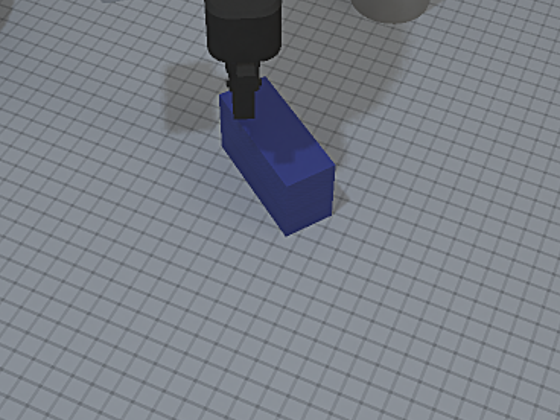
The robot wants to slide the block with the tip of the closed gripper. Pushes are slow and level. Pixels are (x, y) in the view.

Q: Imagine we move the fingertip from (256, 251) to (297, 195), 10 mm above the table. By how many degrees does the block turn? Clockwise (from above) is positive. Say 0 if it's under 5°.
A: -40
